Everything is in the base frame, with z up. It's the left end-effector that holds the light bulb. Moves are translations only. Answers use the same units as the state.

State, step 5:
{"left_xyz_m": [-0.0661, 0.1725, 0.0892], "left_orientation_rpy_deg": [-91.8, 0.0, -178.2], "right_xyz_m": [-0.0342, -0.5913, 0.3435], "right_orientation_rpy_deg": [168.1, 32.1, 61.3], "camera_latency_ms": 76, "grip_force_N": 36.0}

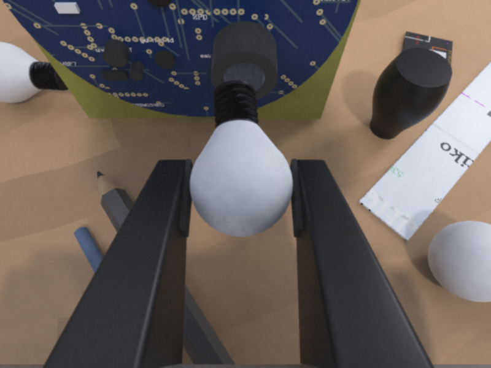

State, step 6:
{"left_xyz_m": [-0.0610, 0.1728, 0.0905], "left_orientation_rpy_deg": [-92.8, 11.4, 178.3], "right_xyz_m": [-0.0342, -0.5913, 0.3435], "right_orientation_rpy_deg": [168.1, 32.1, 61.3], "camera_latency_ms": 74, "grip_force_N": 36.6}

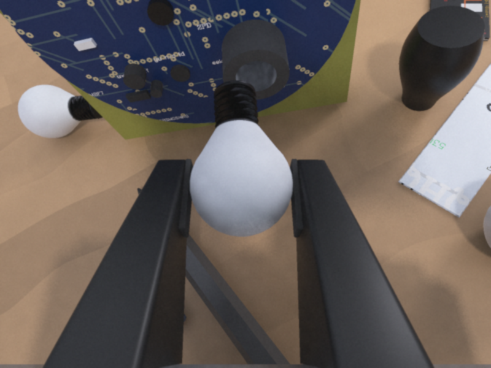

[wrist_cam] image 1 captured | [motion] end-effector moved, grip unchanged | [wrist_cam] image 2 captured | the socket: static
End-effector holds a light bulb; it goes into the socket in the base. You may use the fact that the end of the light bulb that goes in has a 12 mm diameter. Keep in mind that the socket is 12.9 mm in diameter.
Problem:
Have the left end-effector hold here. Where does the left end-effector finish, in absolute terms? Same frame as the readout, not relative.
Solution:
[-0.0610, 0.1728, 0.0905]
